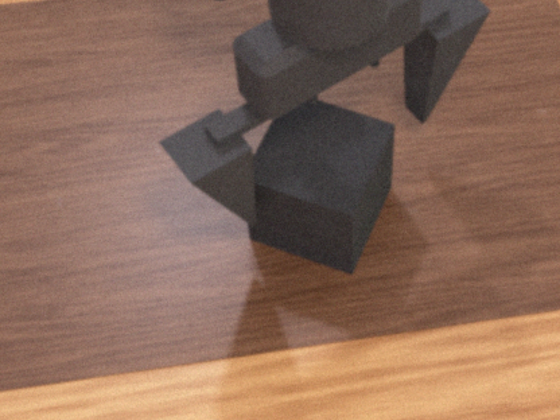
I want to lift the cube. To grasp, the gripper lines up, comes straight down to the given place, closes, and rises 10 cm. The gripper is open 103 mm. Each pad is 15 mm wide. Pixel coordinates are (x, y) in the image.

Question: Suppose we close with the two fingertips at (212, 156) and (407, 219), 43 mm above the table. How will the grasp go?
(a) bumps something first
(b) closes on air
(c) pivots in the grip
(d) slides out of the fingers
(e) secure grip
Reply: e
